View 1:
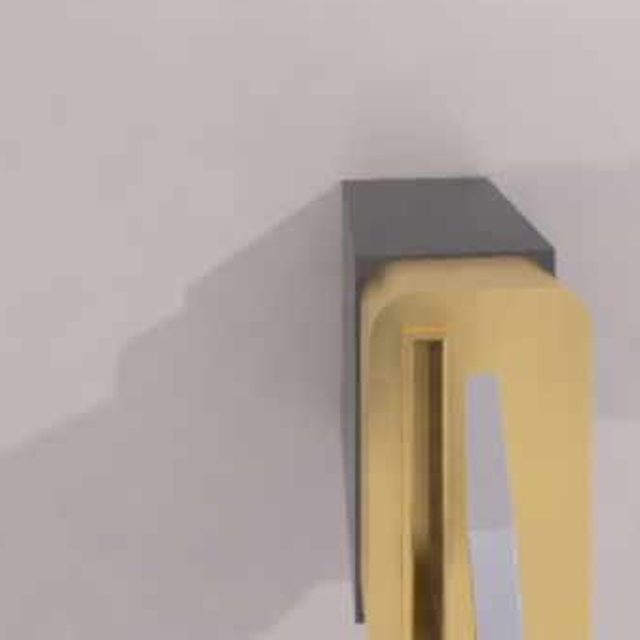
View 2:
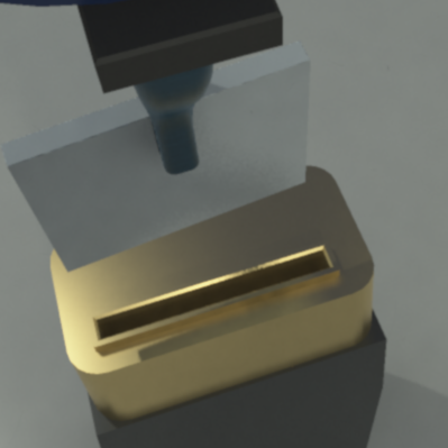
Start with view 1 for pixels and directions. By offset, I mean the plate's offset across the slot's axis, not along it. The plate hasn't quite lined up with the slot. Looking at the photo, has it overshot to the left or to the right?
It has overshot to the right.
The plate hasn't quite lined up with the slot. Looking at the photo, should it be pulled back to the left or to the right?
It should be pulled back to the left.
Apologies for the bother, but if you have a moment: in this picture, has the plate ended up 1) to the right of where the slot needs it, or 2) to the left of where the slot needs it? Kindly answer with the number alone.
1
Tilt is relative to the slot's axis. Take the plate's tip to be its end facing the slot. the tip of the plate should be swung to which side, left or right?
left
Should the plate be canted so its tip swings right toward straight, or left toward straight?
Left
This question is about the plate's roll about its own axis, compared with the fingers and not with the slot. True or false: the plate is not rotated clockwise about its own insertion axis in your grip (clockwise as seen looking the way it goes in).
True
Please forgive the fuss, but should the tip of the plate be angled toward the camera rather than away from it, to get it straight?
Yes
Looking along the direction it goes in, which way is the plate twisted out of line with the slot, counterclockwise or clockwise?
It's twisted 5° counterclockwise out of line.
